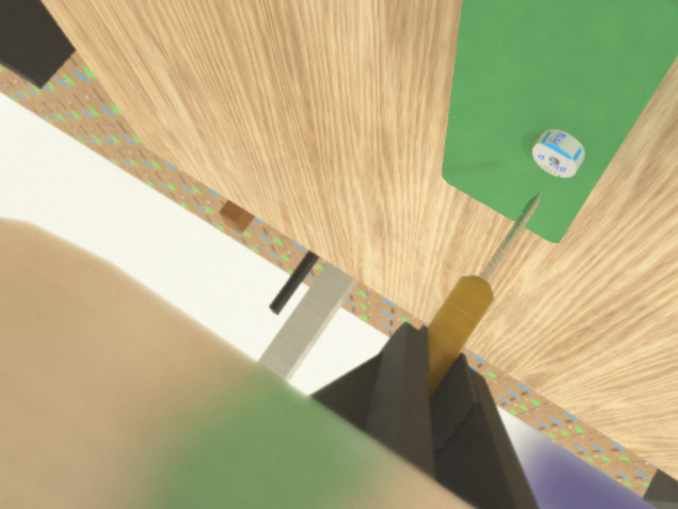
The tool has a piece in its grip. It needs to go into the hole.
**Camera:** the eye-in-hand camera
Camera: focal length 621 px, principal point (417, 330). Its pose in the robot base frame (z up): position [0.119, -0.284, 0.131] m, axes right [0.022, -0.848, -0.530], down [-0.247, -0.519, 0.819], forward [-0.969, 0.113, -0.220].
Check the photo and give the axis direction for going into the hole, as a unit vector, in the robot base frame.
[0.00, 0.00, -1.00]

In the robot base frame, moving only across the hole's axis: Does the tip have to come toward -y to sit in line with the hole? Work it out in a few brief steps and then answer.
Move to the right ≈ -1.5 mm, along [-0.07, -1.00, 0.00]
Move further from the camera ≈ -0.3 mm, along [-1.00, 0.07, 0.00]
y: -1.5 × -1.0 + -0.3 × 0.07 = 1.5 mm
Answer: no

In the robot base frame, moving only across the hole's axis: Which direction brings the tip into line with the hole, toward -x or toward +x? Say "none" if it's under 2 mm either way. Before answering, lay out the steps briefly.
Move to the right ≈ -1.5 mm, along [-0.07, -1.00, 0.00]
Move further from the camera ≈ -0.3 mm, along [-1.00, 0.07, 0.00]
x: -1.5 × -0.07 + -0.3 × -1.0 = 0.4 mm
Answer: none

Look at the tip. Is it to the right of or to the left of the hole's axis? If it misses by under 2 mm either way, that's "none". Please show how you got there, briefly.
Tip at (540, 192), hole at (554, 160)
Gap along the axis ≈ 9.4 mm
Pushed straight in, it lands at (558, 164)
Its miss has a component of 5.6 px to the right
Scale that way ≈ 3.84 px/mm
Offset = 5.6 / 3.84 = 1.5 mm
Answer: none

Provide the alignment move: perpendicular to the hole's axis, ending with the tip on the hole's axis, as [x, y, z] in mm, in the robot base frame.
[0.5, 1.4, 0.0]

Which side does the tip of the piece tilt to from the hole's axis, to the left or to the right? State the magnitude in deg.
1° right

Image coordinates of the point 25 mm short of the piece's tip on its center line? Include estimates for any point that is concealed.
(490, 268)

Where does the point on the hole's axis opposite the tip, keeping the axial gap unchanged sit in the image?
(536, 188)
